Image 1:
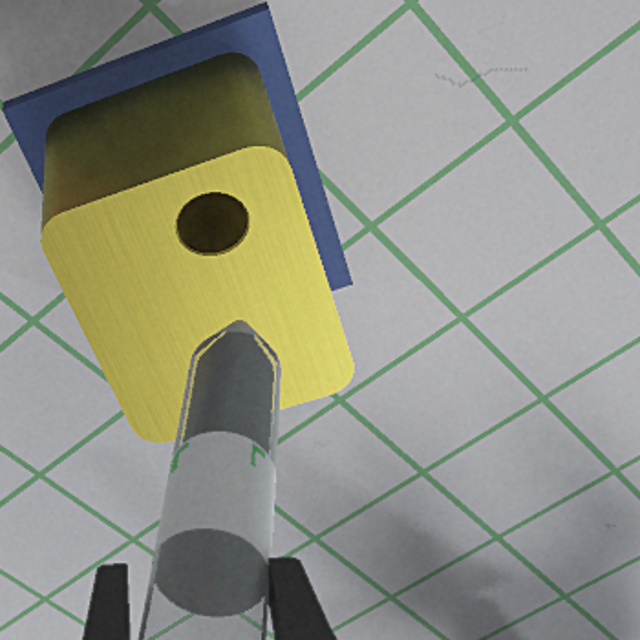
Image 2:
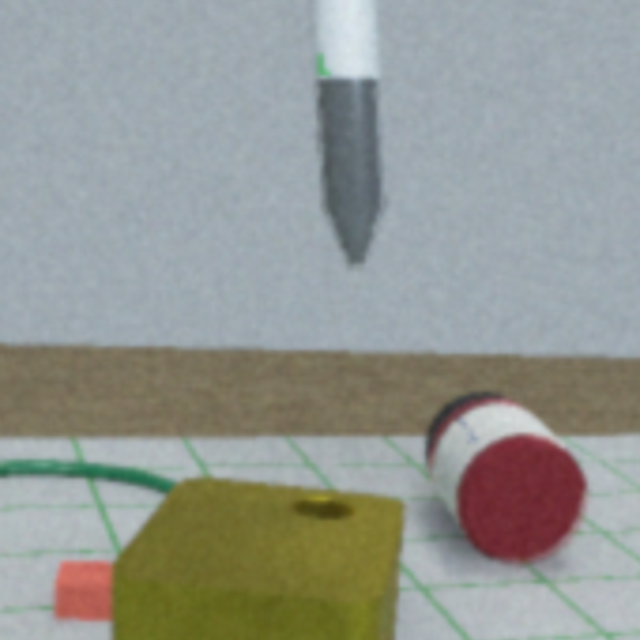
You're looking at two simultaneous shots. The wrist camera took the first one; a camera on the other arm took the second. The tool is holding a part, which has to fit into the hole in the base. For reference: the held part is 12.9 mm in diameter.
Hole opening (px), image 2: [322, 508]
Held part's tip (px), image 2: [356, 268]
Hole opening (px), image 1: [212, 224]
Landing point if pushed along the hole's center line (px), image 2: [342, 494]
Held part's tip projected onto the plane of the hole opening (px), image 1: [209, 172]
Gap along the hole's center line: 4.9 cm
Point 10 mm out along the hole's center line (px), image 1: [217, 253]
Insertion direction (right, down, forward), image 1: [0.00, -0.61, 0.79]
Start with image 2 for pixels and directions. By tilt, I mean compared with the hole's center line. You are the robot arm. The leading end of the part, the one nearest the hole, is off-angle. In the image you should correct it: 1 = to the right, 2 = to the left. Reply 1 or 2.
2
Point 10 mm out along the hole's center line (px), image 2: [325, 462]
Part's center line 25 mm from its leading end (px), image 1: [228, 425]
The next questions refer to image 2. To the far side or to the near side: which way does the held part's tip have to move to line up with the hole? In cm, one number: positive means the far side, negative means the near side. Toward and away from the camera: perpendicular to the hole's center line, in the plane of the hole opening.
-1.1
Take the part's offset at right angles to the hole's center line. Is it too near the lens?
No
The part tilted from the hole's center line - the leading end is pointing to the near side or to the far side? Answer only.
Near side
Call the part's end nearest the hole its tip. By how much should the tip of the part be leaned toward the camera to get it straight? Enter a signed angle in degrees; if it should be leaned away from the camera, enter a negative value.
-10°
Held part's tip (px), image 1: [240, 329]
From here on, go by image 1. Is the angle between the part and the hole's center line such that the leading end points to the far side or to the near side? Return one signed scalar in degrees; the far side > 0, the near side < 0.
8
